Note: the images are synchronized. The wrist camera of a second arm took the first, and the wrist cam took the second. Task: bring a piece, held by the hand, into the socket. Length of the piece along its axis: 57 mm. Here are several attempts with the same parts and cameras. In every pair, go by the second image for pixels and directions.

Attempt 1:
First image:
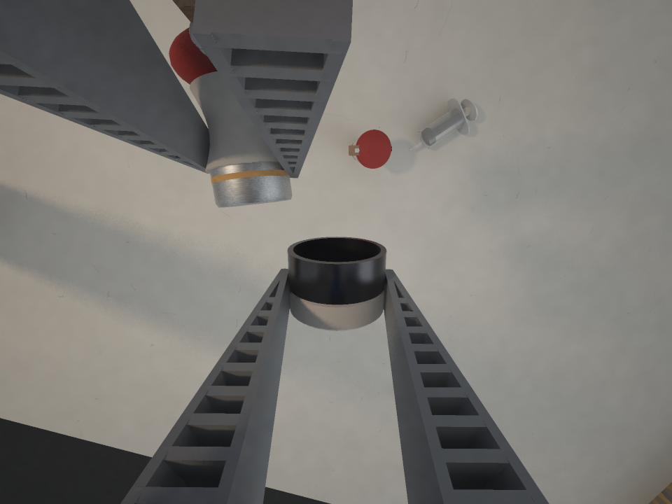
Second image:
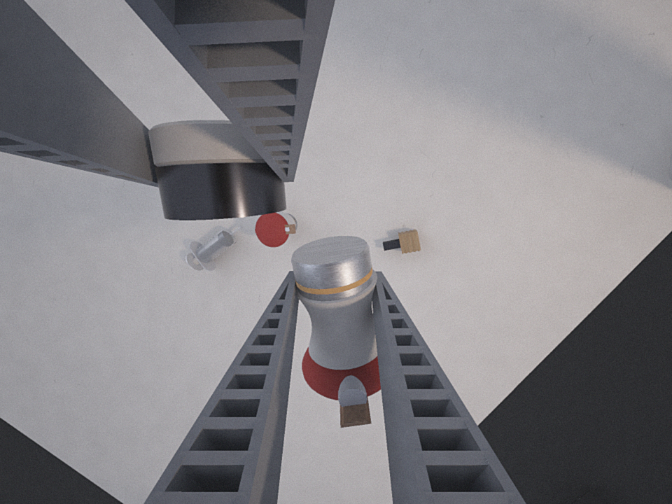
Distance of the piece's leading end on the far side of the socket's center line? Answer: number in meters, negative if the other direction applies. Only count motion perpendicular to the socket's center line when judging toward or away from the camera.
0.002
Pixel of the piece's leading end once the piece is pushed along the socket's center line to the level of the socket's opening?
(327, 205)
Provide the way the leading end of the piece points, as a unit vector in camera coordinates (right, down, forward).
[-0.16, -0.92, -0.35]
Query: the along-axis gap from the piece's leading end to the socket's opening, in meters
0.015

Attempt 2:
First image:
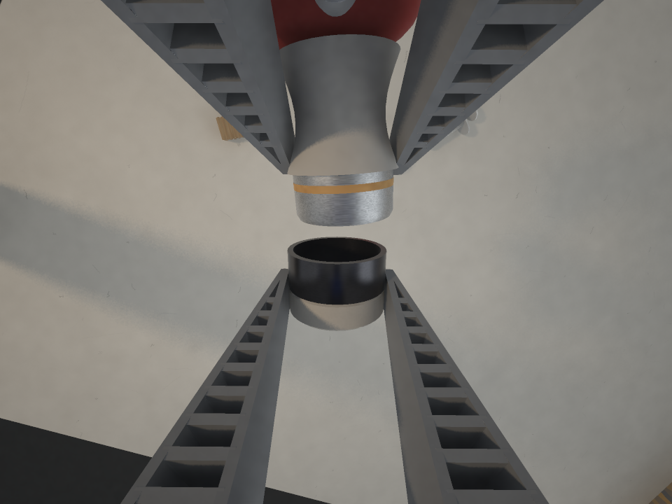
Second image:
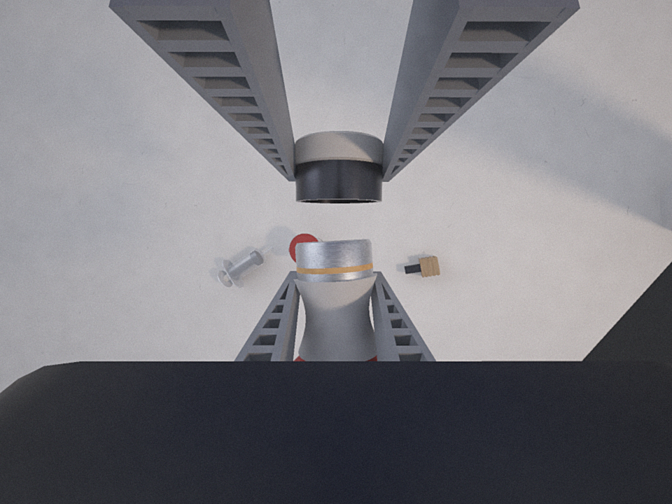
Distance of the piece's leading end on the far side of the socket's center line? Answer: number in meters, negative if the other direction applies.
-0.017
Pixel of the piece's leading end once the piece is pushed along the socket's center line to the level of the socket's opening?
(333, 199)
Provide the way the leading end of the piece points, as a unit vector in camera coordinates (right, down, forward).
[-0.06, -1.00, -0.05]
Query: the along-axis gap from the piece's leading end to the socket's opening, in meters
0.015

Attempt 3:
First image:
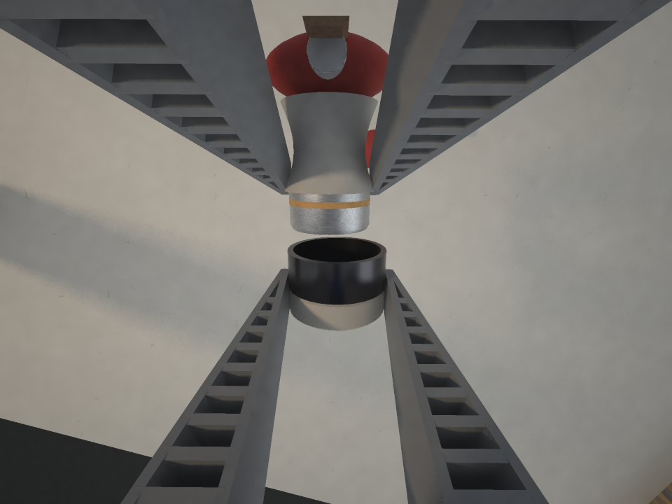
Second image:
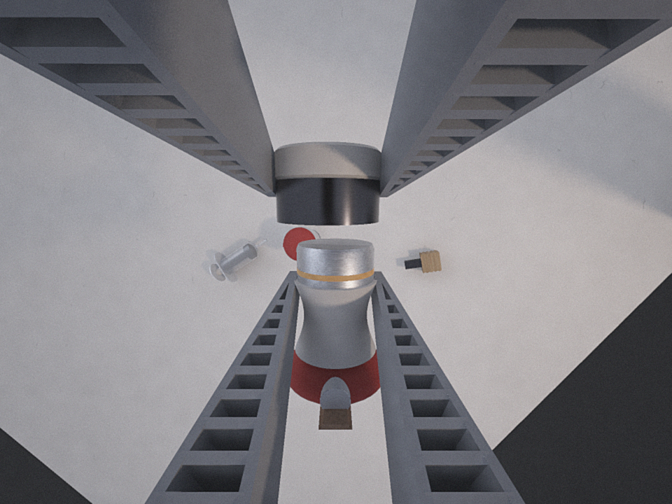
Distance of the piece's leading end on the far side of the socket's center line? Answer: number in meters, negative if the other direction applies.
0.000
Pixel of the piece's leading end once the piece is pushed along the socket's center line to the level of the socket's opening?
(335, 220)
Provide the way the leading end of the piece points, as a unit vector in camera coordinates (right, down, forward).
[0.00, -0.98, -0.18]
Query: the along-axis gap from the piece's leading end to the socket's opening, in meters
0.008

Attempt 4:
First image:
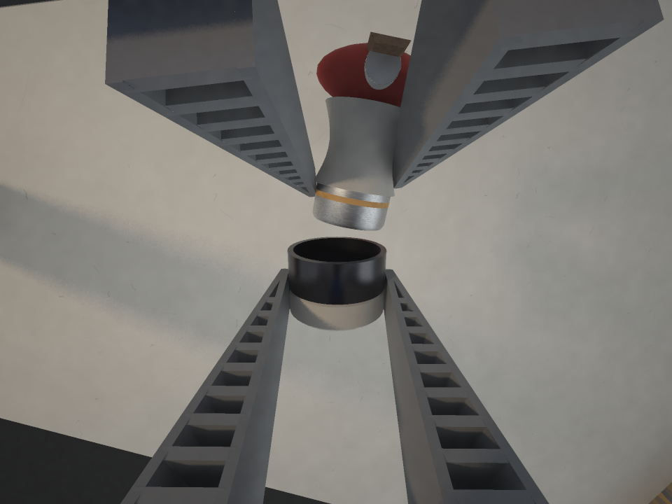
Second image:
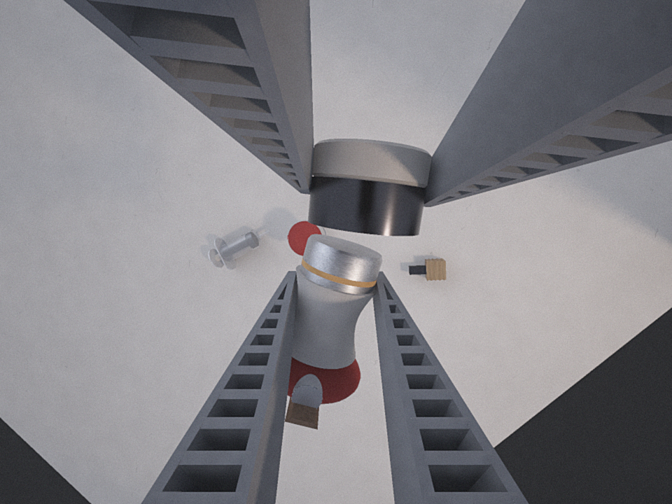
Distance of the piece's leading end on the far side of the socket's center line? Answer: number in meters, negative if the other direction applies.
0.009
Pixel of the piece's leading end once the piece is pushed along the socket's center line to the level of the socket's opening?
(349, 222)
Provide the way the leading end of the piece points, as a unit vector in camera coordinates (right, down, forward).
[0.27, -0.94, -0.19]
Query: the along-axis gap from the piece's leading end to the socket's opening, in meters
0.008
